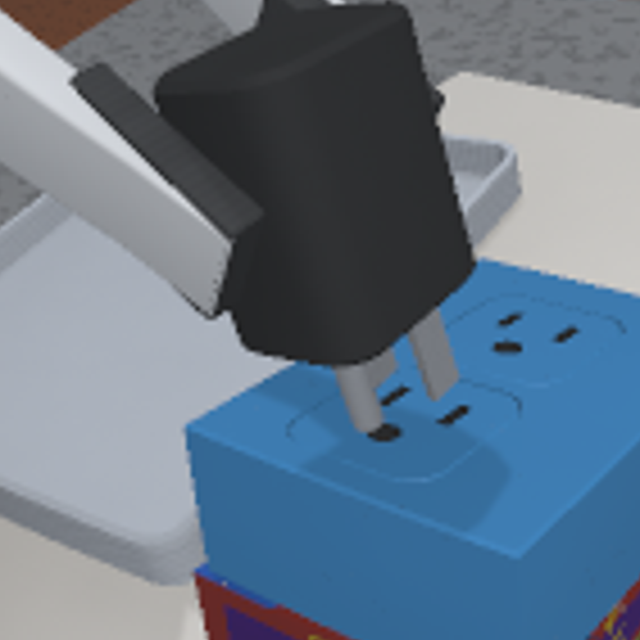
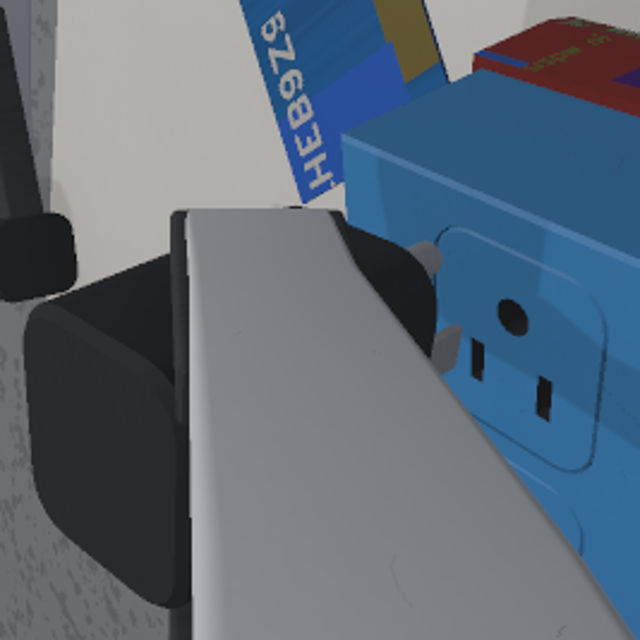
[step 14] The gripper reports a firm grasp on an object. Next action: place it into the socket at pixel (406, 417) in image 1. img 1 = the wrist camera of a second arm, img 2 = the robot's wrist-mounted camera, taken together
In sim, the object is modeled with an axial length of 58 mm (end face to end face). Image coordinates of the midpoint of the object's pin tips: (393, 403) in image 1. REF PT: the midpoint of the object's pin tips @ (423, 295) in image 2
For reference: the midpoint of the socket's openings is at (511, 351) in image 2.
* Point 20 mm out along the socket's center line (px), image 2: (406, 413)
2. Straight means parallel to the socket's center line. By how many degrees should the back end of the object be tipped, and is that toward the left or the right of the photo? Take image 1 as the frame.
14°, toward the right.
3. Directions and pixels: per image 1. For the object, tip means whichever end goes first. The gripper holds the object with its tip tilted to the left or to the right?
The tip is tilted to the right.
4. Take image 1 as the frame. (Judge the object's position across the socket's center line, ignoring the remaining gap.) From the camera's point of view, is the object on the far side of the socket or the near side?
The near side
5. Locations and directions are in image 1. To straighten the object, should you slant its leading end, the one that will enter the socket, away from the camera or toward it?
toward
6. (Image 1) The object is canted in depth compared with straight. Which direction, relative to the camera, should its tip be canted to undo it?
Toward the camera
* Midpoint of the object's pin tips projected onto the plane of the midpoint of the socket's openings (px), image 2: (477, 266)
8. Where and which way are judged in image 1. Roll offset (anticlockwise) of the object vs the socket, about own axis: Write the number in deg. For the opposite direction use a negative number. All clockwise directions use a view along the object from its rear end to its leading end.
-2
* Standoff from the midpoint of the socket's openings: 10.1 mm
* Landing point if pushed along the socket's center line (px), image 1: (397, 459)
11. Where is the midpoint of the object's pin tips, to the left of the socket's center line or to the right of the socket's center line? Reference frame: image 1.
Left
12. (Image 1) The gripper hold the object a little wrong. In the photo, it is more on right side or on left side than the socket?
Left side
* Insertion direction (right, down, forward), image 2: [0.84, -0.44, 0.33]
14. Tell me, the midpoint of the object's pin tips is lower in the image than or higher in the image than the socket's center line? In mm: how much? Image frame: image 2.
12.9 mm higher
